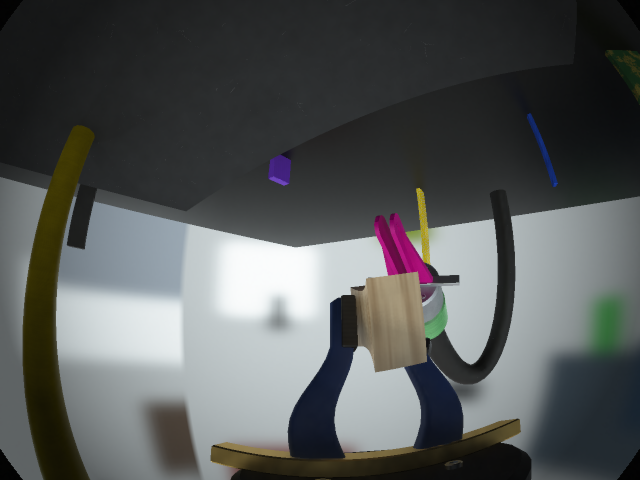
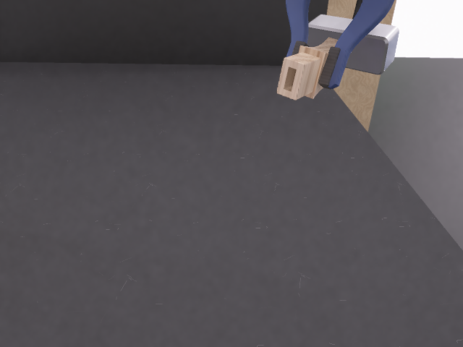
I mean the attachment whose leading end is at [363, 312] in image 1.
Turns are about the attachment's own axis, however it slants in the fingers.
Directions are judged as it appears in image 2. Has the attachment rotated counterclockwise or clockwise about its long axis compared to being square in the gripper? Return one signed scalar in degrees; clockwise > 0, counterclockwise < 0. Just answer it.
6
